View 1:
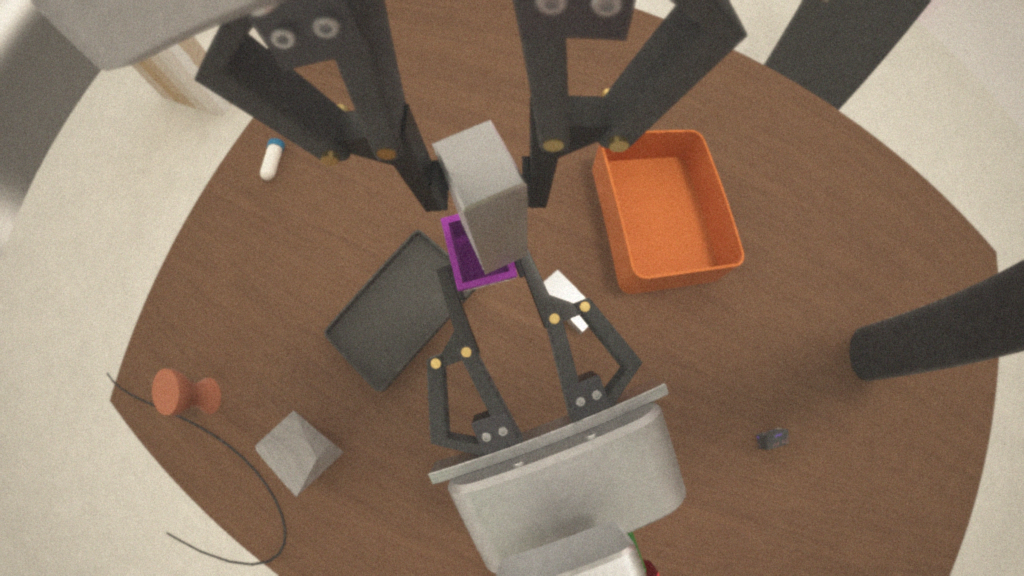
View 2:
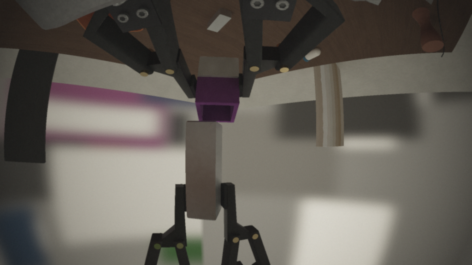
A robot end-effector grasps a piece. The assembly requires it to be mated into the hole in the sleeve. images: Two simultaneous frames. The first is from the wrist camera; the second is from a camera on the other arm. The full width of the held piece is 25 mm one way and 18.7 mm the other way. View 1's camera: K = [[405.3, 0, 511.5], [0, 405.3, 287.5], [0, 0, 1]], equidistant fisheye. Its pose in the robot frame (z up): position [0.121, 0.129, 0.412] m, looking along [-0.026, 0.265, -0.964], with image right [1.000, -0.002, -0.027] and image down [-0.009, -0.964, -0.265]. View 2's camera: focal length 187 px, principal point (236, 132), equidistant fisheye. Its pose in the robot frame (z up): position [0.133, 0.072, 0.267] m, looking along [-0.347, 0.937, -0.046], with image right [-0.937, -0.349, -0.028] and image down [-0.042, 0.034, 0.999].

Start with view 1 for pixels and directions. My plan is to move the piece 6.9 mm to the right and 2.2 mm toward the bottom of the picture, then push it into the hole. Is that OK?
Not yet. That move goes the wrong way. Swing the piece's back end 4° to the right and 13° toward the bottom of the picture, pivoting on its tip. Roll it 11° clockwise, as seen from its back end. Move the piece 6.9 mm to the left and 2.2 mm toward the bottom of the picture. Then push it straight in.
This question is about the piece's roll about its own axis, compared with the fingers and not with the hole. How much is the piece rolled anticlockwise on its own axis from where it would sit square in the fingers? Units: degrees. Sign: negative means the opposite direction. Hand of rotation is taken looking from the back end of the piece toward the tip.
24
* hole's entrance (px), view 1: (478, 246)
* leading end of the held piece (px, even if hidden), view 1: (494, 239)
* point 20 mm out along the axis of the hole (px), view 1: (475, 240)
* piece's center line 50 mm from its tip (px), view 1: (481, 181)
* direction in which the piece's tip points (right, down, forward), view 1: [0.04, 0.24, 0.97]
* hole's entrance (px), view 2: (216, 113)
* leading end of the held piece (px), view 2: (205, 122)
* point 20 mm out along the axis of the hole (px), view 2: (216, 142)
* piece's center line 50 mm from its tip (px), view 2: (205, 197)
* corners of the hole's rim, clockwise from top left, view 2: (200, 104), (234, 105), (230, 121), (202, 120)
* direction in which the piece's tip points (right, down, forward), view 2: [0.01, -1.00, 0.07]
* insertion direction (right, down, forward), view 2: [-0.01, -0.95, 0.30]
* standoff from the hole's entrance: 6.6 mm
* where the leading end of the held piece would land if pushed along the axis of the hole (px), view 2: (206, 113)
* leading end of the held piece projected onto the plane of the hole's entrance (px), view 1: (494, 241)
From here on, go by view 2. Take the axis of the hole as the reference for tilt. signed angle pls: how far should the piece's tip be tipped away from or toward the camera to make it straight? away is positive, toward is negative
+14°
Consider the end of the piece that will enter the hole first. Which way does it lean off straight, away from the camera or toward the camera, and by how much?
Toward the camera, 14°
